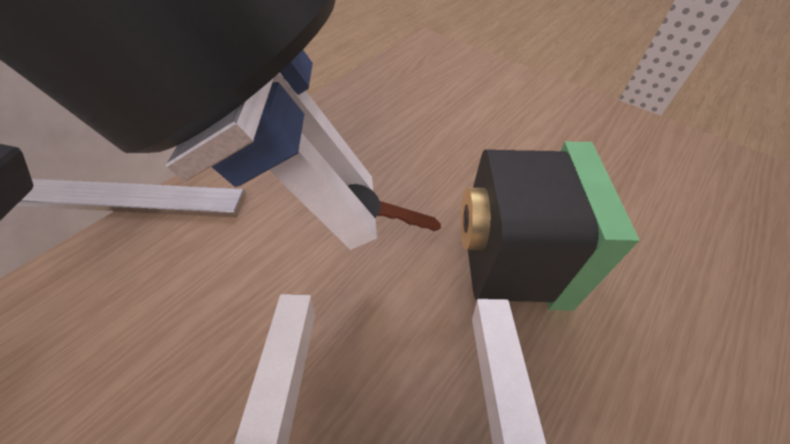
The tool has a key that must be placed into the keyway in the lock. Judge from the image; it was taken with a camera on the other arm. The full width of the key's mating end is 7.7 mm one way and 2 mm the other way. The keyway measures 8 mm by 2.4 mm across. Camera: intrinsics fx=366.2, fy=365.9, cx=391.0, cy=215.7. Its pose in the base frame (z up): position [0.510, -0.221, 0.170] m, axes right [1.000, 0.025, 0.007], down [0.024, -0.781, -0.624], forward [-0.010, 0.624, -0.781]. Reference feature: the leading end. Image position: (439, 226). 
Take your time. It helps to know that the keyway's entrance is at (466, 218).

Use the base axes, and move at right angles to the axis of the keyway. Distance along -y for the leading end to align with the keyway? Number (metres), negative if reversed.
-0.004

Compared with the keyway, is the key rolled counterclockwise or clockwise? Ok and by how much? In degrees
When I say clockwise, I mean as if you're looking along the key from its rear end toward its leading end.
Hard to tell from this view: probably between 13° clockwise and 16° counterclockwise. A closer look or another angle would help.

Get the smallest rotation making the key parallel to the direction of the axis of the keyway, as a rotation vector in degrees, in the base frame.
[0, -25, -2]

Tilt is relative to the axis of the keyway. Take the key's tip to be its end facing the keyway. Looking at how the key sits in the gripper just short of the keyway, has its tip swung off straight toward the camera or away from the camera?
Its tip has swung 21° away from the camera.

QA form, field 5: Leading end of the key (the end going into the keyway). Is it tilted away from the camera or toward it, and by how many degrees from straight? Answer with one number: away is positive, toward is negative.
21°

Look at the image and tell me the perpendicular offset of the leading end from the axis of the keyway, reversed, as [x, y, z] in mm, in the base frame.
[0.0, 3.7, 2.0]

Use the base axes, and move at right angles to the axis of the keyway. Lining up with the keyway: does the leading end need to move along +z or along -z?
+z

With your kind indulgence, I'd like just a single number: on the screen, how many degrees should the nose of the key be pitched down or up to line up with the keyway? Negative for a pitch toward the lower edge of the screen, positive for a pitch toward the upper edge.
+14°

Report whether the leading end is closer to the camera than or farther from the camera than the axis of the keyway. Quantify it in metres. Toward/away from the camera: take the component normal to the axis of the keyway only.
Unclear from this view: somewhere between 0.003 m closer and 0.008 m farther. A closer look or another angle would help.

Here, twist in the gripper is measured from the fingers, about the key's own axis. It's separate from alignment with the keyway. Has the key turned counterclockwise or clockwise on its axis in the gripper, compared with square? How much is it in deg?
Hard to tell from this view: somewhere between 25° clockwise and 4° counterclockwise. A closer look or another angle would help.
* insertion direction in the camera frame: [1.00, 0.02, -0.01]
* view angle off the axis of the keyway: 79°
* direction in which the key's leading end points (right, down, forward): [0.90, 0.26, 0.34]
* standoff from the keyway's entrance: 0.012 m
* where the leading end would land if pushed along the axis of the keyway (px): (466, 227)
